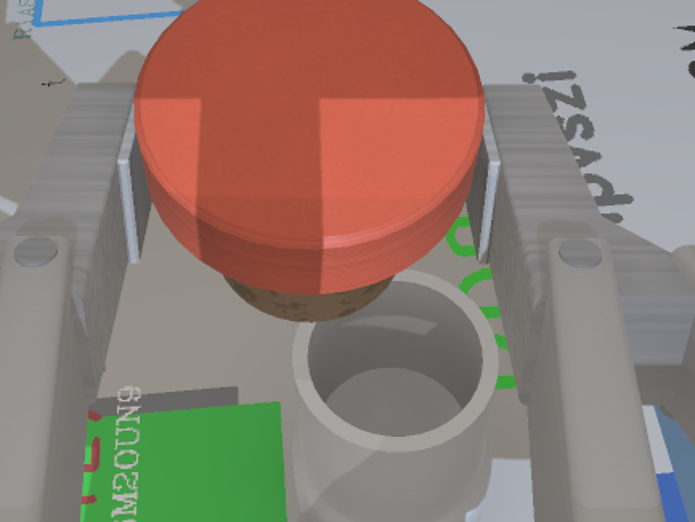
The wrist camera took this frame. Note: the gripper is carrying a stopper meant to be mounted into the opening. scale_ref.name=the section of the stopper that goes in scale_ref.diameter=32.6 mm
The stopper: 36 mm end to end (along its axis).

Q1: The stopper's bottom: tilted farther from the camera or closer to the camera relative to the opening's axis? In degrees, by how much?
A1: 5.0° farther
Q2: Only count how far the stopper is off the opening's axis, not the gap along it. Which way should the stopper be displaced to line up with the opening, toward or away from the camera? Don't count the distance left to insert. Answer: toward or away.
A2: away
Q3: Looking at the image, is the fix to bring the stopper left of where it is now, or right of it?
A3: The fix is to bring it right.
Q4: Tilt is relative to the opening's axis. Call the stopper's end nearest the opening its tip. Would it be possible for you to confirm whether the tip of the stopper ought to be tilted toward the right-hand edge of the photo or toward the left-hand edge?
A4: It ought to be tilted toward the right-hand edge.
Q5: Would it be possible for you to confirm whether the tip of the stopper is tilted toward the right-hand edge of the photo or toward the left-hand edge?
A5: It is tilted toward the left-hand edge.
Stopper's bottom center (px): [309, 235]
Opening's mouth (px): [394, 354]
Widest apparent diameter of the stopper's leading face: 190 px
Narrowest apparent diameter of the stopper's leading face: 164 px
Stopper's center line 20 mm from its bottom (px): [309, 163]
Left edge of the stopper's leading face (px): [213, 234]
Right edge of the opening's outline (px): [482, 353]
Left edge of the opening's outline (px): [307, 355]
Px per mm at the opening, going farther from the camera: 4.7
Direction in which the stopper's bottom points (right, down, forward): [-0.01, 0.59, 0.81]
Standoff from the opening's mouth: 44.8 mm
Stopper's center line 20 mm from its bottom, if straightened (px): [302, 153]
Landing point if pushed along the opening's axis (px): [319, 374]
